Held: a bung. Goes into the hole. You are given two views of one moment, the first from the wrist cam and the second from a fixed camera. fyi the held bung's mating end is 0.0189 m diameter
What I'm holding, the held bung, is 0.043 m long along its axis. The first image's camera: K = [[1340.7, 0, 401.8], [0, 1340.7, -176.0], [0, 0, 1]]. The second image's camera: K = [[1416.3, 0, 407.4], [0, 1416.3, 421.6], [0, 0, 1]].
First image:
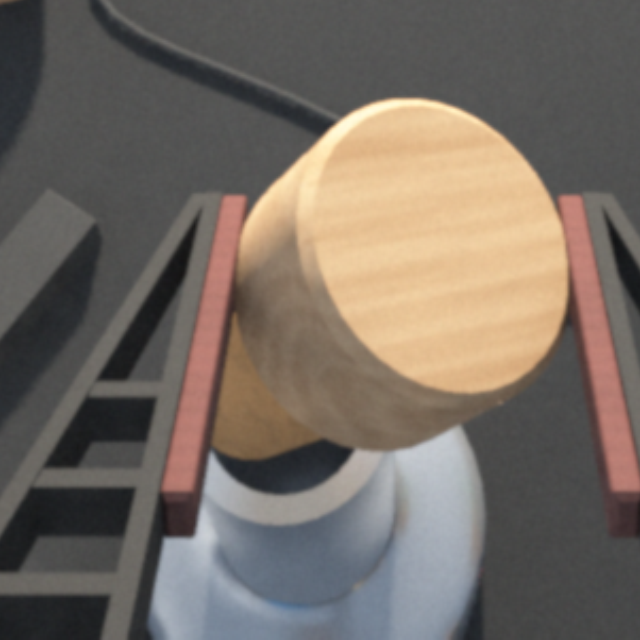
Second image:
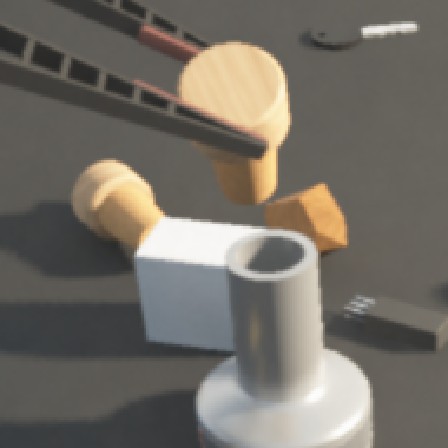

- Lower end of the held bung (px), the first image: (248, 383)
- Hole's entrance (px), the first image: (285, 406)
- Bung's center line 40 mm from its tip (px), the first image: (426, 253)
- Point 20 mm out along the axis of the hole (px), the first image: (273, 348)
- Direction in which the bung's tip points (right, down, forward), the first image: [-0.46, 0.56, 0.69]
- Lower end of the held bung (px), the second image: (248, 182)
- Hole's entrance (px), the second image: (270, 254)
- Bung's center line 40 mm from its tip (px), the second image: (232, 93)
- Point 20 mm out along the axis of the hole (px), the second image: (264, 192)
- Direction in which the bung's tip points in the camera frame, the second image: [0.00, 0.40, 0.92]
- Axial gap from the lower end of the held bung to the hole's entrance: 22 mm
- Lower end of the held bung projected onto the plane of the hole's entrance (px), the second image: (254, 251)
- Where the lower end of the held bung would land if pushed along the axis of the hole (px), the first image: (265, 445)
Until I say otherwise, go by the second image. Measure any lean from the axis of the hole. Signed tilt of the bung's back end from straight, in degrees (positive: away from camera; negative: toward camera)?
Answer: -27°
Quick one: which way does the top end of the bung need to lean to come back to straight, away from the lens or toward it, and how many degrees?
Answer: Away from the lens, 27°
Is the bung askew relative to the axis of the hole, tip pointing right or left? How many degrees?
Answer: Right, 2°
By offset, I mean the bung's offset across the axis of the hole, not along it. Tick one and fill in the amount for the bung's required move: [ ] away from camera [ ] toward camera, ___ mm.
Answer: Toward camera, 2 mm
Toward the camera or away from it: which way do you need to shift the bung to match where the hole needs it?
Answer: Toward
